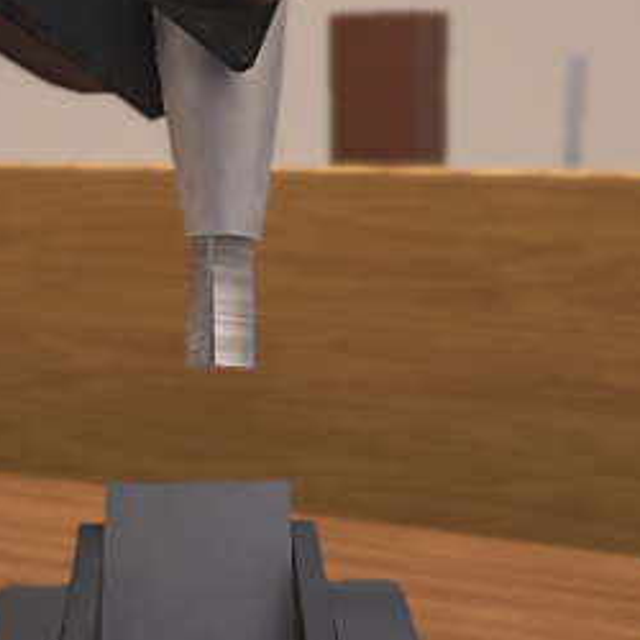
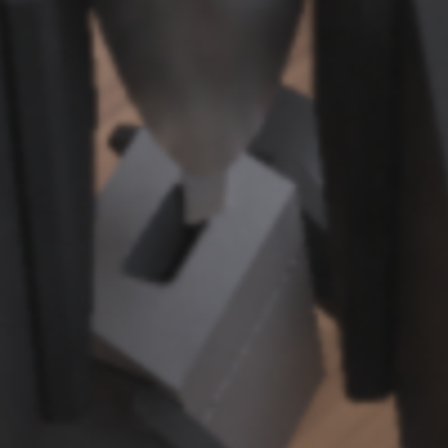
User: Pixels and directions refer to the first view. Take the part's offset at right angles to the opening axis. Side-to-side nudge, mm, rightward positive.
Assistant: -2.2 mm
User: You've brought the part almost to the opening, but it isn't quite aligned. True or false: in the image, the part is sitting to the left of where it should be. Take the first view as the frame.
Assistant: False
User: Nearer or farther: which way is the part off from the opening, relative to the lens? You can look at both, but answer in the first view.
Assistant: Nearer
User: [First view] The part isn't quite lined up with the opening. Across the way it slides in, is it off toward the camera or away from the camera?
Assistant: toward
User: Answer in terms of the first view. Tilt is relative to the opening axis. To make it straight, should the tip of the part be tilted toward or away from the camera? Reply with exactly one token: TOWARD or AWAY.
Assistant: TOWARD
